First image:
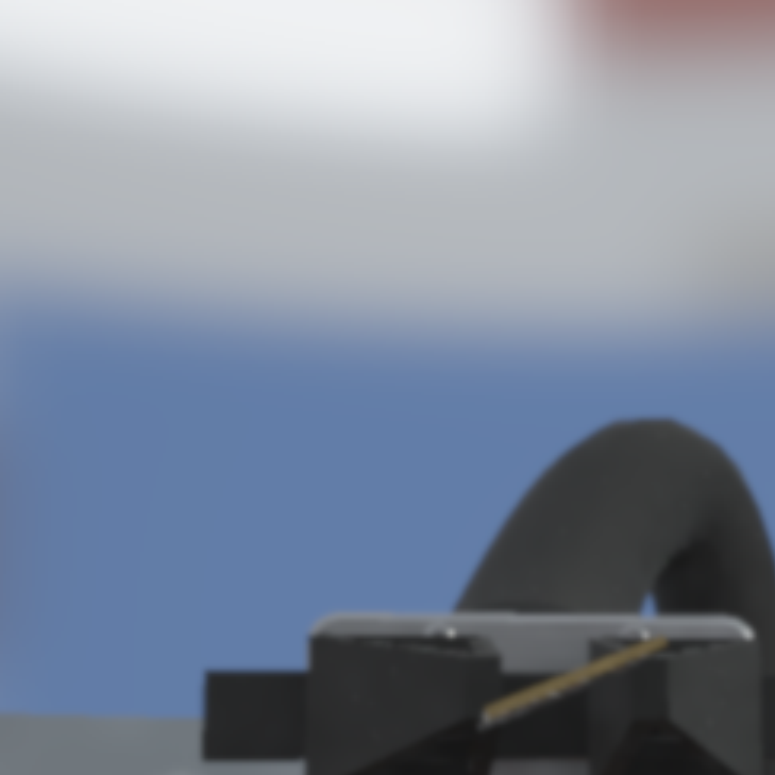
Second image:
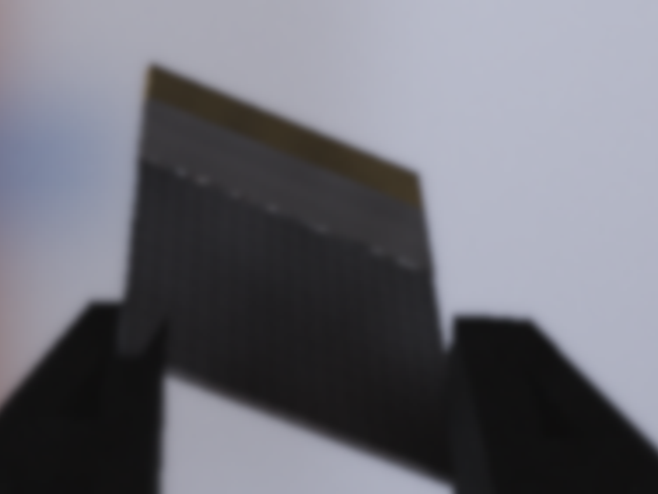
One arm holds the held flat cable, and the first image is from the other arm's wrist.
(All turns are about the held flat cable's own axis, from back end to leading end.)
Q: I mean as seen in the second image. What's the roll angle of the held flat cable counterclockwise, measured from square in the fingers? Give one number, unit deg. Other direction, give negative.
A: -23
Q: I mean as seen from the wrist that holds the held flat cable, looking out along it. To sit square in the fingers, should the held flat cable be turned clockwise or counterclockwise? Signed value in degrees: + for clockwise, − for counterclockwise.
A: -23
